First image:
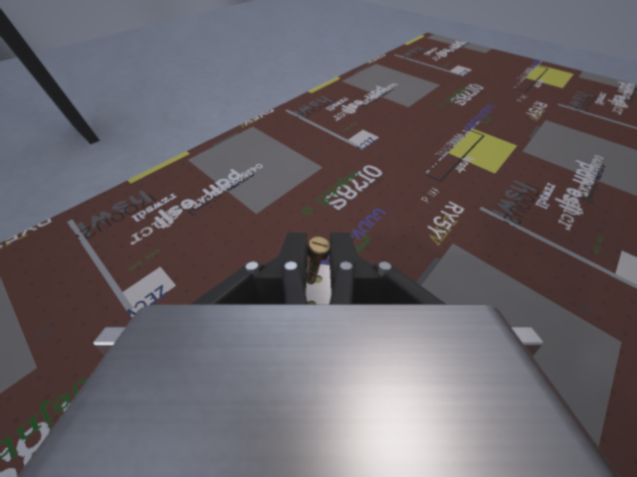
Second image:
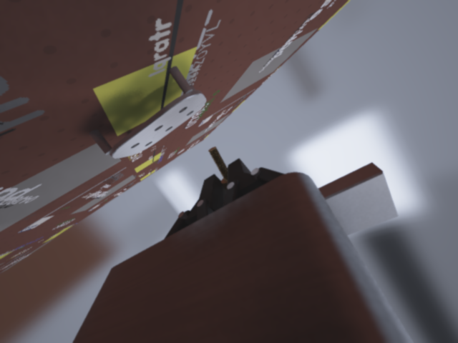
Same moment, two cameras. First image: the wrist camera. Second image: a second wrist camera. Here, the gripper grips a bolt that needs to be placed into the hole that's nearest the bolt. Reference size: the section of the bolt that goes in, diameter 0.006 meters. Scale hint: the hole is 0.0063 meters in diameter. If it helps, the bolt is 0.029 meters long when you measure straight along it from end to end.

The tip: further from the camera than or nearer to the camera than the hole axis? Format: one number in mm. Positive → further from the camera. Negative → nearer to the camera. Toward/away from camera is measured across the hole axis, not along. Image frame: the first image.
2.6
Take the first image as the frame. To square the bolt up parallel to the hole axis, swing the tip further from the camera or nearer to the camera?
Further
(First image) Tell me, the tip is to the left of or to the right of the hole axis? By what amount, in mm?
Right, 0.2 mm
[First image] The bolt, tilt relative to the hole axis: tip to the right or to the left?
Left
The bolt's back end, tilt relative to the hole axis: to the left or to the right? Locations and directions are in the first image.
Right
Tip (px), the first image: (310, 280)
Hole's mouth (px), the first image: (311, 304)
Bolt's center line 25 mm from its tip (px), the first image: (318, 250)
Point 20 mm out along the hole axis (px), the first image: (310, 291)
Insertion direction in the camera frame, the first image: [0.00, 0.60, 0.80]
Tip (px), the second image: (212, 148)
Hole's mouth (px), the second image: (183, 109)
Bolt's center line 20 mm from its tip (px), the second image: (225, 174)
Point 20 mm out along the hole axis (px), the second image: (202, 137)
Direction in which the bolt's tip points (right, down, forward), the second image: [-0.44, -0.82, -0.36]
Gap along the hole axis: 29.1 mm
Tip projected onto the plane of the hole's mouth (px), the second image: (184, 109)
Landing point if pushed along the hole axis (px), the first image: (311, 301)
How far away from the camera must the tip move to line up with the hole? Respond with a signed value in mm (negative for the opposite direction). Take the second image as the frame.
-2.4
